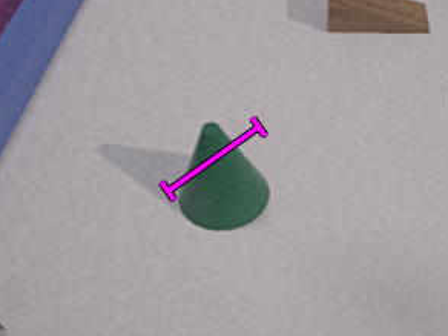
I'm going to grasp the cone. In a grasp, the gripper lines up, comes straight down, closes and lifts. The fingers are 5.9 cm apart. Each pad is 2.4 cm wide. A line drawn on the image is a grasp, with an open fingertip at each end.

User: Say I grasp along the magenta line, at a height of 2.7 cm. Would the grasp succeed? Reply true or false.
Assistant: true
